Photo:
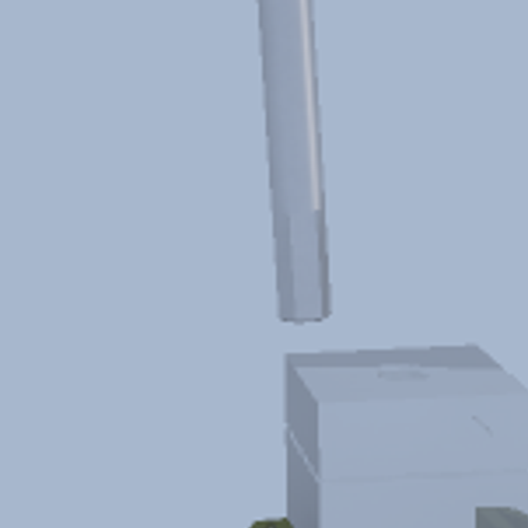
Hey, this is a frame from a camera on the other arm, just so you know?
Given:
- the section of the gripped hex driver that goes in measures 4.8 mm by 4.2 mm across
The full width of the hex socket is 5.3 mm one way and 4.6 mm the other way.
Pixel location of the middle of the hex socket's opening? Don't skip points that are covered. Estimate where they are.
[402, 372]

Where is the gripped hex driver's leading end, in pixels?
[305, 318]

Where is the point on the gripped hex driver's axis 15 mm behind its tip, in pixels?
[294, 153]

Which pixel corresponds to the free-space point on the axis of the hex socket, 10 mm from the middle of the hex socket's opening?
[401, 265]

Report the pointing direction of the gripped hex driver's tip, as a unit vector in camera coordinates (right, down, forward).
[0.08, 0.99, 0.13]

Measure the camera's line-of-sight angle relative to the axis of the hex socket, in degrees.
75°

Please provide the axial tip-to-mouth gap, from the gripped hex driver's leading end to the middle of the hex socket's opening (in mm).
5.6 mm

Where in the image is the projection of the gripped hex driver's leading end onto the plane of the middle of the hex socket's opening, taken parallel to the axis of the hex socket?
[306, 378]

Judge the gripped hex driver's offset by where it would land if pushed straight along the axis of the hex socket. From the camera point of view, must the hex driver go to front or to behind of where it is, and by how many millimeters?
To behind, 2.2 mm

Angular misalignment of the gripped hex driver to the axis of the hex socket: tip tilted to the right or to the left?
Right

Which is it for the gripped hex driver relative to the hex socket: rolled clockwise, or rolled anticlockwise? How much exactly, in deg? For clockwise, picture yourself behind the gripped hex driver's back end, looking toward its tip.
Can't tell exactly from this view: somewhere between 13° clockwise and 18° anticlockwise. I'd look again from closer, or from another side.

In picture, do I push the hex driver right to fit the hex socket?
Yes
